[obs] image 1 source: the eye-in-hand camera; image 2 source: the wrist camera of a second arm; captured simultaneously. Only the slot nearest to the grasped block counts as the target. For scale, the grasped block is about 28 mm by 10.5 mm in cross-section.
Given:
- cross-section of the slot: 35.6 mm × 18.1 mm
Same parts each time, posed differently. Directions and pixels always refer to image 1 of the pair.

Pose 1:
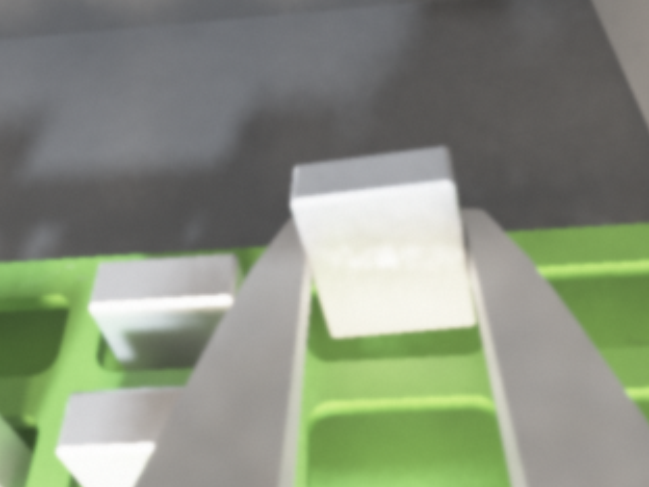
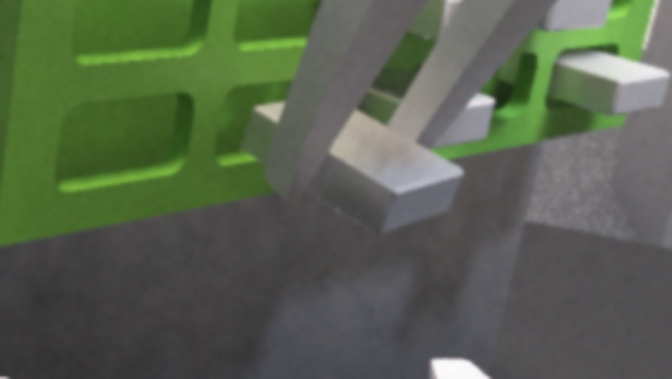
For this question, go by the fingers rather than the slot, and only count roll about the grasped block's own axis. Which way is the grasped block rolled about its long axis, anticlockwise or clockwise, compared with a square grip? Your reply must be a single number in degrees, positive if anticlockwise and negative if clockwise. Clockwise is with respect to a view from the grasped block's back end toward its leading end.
-1
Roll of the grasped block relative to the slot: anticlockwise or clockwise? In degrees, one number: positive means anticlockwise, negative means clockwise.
-2
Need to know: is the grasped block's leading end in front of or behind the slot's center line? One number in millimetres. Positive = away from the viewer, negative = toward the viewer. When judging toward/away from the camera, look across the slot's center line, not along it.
-1.3
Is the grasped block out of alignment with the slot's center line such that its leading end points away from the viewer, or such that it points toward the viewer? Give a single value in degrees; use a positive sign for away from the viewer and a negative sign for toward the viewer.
-10
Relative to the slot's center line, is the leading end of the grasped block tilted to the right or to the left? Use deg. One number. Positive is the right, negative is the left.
+6
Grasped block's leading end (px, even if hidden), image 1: (401, 311)
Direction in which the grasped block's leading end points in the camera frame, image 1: [0.22, 0.83, 0.51]

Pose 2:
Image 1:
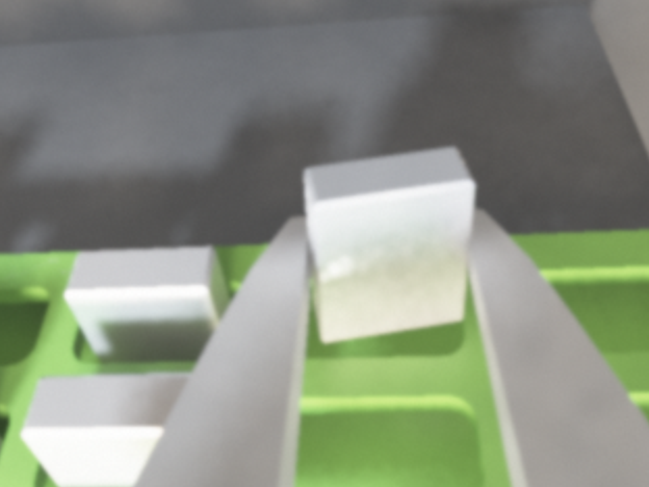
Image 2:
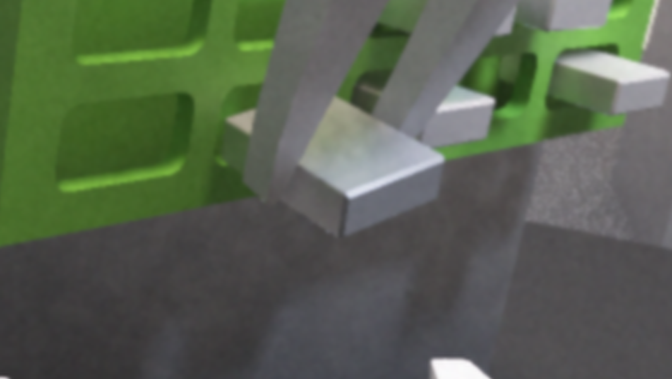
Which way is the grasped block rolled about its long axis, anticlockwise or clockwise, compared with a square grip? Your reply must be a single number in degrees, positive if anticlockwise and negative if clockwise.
+11
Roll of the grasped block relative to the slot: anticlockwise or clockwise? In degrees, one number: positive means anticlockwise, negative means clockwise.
+11
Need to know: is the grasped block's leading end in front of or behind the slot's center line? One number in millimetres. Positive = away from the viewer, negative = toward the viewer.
-0.3
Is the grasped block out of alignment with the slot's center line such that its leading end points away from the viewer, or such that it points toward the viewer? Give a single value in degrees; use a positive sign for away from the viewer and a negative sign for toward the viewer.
-6
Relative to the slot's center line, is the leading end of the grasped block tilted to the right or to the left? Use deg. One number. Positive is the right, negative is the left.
-3
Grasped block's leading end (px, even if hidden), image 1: (387, 311)
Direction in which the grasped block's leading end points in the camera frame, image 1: [0.06, 0.83, 0.55]

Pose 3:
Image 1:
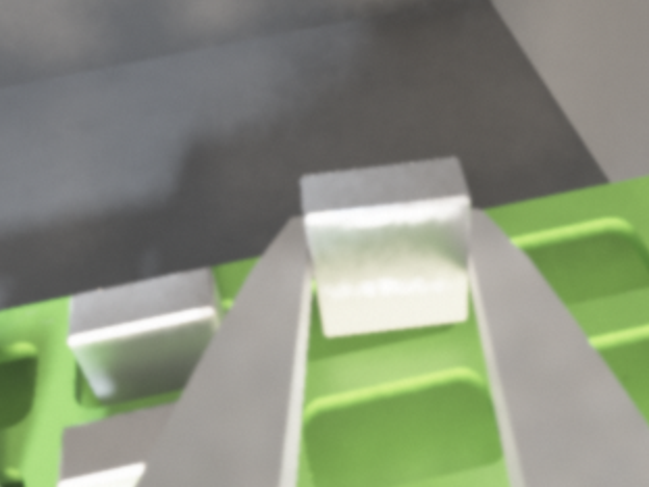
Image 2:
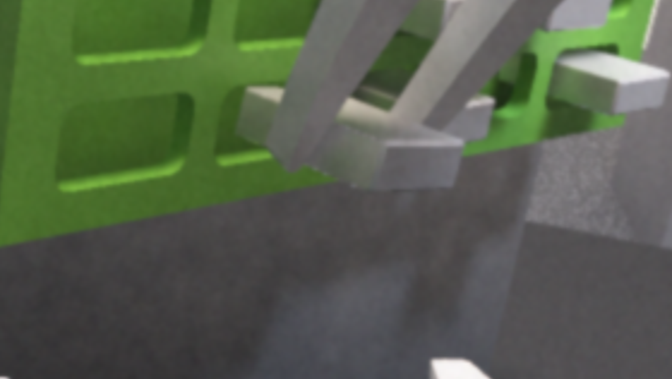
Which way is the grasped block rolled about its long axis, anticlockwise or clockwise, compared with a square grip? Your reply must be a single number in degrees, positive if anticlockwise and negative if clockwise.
+6
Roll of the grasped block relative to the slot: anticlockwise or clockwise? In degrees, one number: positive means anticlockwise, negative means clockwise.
-6
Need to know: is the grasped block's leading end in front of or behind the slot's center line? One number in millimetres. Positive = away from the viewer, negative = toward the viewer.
-3.2
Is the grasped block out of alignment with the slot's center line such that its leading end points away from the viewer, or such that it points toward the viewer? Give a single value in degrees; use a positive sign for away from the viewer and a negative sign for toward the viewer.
0
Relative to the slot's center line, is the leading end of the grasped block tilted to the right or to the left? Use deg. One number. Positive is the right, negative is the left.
+1
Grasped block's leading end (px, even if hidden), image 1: (391, 306)
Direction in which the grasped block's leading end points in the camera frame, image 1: [0.12, 0.77, 0.62]

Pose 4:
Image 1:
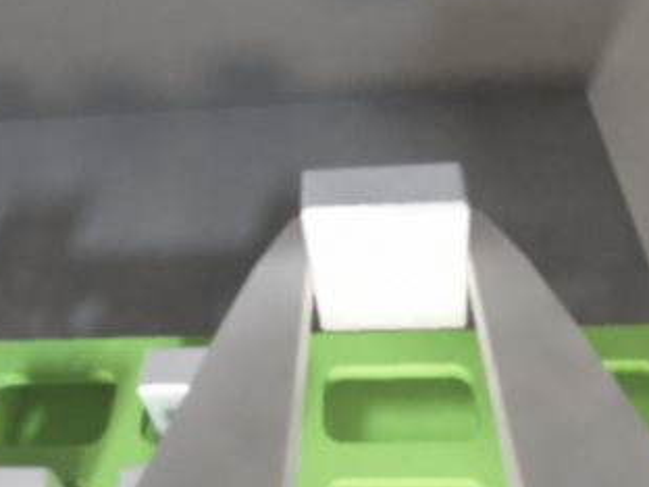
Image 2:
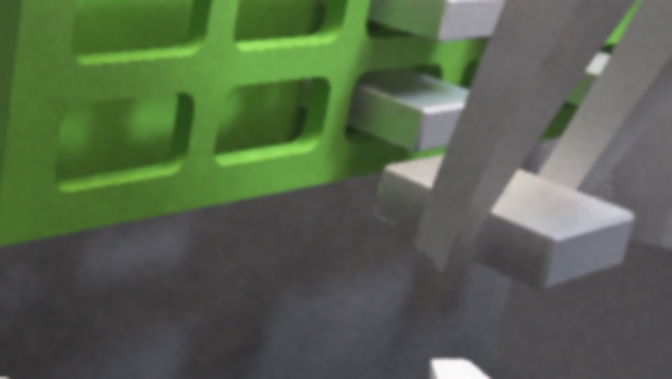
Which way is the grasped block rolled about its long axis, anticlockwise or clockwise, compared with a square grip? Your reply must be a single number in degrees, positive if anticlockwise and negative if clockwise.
0
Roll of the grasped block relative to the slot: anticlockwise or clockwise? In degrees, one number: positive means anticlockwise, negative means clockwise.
0
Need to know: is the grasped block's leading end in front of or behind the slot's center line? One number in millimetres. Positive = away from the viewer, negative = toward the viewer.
0.0
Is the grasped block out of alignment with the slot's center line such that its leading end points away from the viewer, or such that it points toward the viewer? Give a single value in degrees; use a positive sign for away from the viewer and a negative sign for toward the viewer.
0
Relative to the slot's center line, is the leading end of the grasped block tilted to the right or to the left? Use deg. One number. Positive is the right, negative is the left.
0
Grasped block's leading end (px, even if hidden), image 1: (391, 306)
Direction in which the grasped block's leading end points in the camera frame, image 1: [0.12, 0.77, 0.62]

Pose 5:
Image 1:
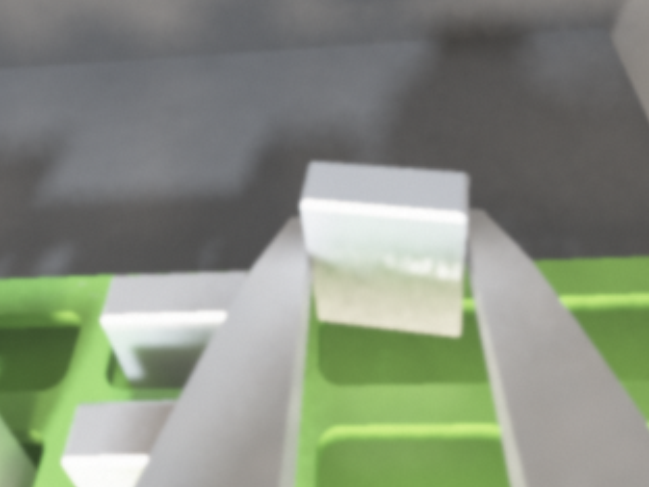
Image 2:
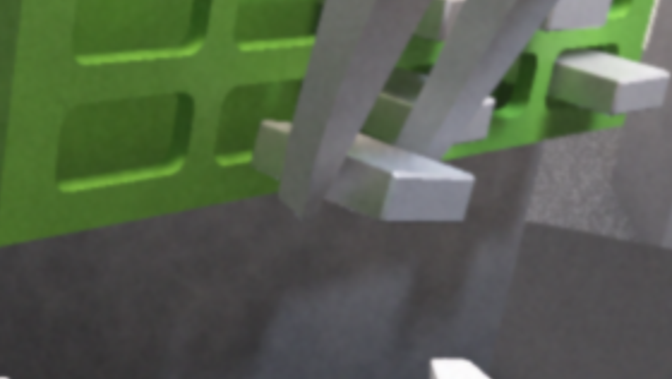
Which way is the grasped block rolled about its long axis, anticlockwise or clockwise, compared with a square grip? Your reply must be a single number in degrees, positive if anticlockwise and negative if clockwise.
-9
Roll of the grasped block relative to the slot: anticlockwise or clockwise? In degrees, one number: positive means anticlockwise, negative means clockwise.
-9
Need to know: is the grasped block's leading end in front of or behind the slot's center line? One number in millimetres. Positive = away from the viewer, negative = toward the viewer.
+4.8
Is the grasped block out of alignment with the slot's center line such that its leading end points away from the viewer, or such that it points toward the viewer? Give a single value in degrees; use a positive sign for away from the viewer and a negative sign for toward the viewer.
+2
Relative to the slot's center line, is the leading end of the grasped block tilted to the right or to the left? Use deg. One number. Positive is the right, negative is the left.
-1
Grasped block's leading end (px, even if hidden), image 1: (390, 306)
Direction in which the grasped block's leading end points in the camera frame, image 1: [0.11, 0.77, 0.63]
